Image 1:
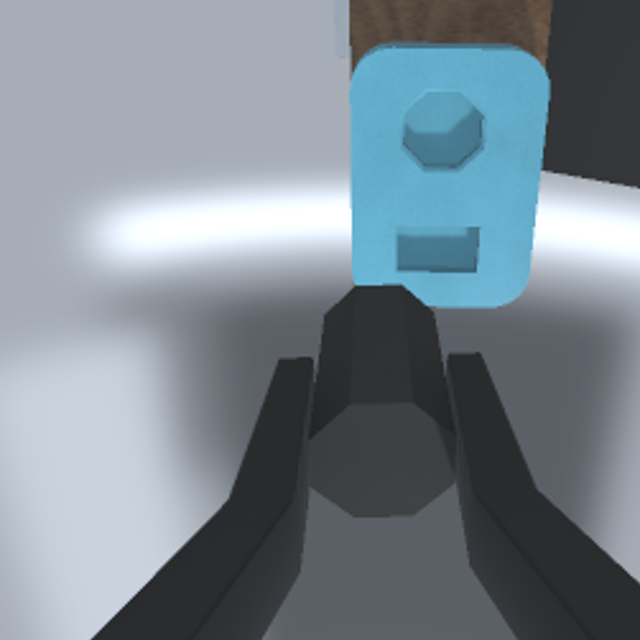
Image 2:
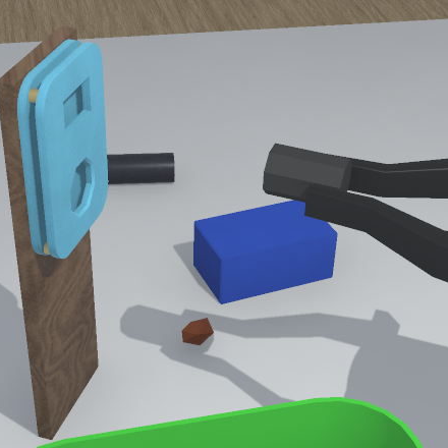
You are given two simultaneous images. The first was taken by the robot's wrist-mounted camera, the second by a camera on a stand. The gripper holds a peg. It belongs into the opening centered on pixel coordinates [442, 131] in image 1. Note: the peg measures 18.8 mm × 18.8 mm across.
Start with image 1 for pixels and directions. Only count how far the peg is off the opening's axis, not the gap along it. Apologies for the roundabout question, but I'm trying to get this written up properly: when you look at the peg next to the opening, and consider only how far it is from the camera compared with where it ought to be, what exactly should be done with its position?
Move it closer to the camera

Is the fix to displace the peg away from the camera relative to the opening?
No

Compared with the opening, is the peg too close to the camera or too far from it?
Too far

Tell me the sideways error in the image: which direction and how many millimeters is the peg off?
Left, 16.6 mm

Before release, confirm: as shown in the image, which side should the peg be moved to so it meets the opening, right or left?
Right

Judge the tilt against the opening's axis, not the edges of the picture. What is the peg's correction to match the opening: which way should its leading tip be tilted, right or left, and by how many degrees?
Right, 2 degrees

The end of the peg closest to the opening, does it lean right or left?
It leans left.
